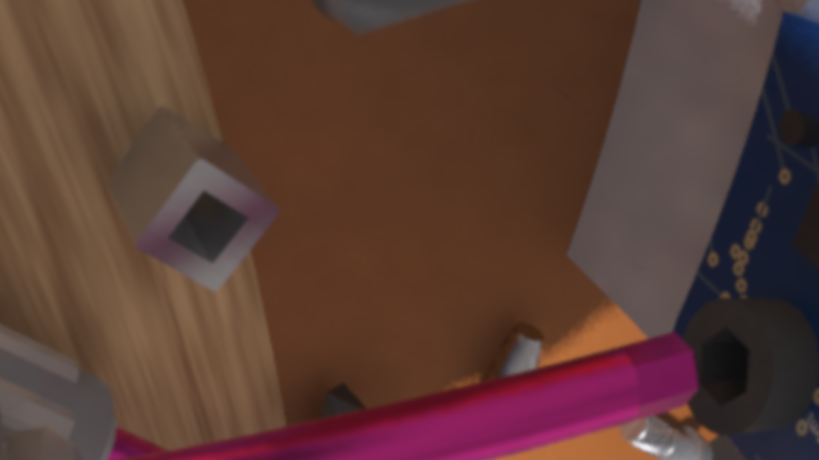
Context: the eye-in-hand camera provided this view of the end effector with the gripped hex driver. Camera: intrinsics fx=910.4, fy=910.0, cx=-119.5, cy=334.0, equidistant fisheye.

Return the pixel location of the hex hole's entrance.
[724, 367]

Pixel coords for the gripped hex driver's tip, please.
[682, 367]

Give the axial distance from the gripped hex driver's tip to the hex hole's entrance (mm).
8.1 mm

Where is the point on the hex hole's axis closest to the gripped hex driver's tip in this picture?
[688, 369]

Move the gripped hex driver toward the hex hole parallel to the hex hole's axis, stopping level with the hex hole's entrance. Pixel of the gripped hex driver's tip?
[718, 365]

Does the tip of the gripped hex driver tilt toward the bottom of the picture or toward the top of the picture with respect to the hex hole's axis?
up

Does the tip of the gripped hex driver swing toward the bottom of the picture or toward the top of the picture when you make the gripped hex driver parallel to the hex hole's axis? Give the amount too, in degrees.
down, 10°

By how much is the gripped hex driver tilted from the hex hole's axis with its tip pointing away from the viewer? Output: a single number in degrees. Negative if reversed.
-17

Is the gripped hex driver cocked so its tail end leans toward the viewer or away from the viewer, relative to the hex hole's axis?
away

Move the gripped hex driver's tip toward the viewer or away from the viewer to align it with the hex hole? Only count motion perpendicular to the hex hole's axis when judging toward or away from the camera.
toward

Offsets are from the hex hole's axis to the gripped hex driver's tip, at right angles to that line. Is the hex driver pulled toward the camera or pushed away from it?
pushed

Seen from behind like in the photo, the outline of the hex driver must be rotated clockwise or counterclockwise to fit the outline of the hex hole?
clockwise

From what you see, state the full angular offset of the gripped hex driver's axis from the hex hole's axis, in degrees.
20°
